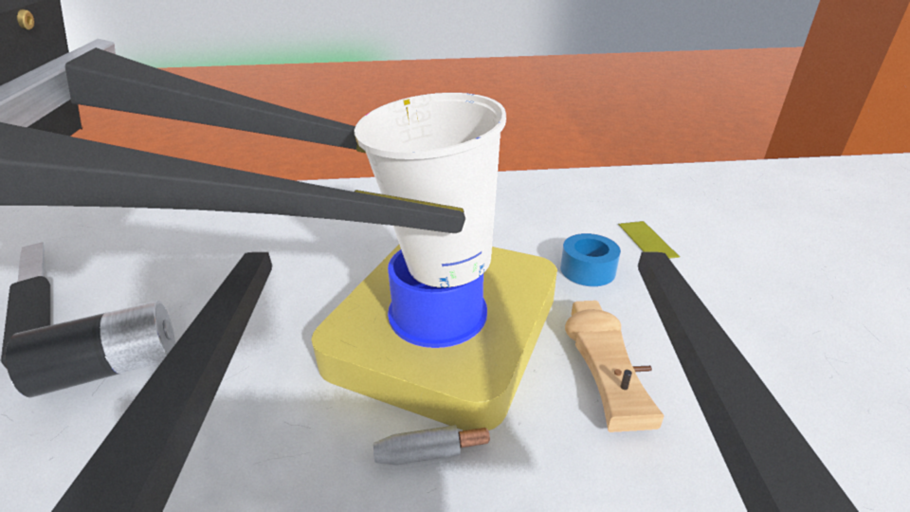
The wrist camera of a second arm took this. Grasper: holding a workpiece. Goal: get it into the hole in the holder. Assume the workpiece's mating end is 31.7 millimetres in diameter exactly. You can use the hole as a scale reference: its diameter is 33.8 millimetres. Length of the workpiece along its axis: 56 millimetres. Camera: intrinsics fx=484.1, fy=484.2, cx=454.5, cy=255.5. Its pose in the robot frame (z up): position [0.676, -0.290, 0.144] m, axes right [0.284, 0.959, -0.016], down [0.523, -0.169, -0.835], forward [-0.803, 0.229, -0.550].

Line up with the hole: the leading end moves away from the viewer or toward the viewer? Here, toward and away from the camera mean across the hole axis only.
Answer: away
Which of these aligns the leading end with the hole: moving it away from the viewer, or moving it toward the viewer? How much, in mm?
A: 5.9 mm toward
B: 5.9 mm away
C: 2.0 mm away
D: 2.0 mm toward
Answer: B
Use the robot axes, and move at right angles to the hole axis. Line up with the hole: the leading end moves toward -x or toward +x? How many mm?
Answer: -x, 7.1 mm
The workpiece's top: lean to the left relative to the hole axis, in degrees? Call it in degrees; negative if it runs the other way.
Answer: 5
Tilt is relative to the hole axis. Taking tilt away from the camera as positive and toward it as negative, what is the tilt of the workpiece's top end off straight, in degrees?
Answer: -3°
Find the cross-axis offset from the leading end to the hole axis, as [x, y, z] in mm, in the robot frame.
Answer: [-7.1, -3.8, 0.0]
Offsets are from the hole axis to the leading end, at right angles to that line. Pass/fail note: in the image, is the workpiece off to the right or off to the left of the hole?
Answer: Off to the right
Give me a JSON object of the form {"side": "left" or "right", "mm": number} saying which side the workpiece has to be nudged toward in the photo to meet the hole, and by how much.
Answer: {"side": "left", "mm": 5.4}
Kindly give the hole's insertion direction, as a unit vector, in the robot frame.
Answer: [0.00, 0.00, -1.00]
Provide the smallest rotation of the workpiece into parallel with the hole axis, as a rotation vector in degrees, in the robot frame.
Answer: [-6, -2, 0]
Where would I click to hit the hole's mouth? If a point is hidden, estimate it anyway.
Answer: [435, 263]
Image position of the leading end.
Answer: [449, 259]
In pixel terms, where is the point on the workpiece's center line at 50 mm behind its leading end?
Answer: [432, 136]
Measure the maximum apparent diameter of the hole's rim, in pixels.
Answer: 85 px
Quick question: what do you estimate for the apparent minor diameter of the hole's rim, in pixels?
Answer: 48 px
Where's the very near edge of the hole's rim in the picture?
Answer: [436, 289]
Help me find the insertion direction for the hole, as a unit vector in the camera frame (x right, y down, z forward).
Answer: [0.02, 0.84, 0.55]
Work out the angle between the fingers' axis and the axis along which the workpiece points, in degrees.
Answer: 69°
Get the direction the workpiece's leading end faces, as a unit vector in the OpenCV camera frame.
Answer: [0.10, 0.79, 0.60]
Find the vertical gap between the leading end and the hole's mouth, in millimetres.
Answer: 5.6 mm
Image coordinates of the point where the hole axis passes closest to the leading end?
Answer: [435, 251]
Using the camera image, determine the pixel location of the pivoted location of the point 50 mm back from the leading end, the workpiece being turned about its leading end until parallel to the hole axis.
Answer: [446, 131]
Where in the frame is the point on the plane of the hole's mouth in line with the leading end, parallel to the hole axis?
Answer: [449, 271]
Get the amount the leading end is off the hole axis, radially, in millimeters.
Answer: 8.0 mm
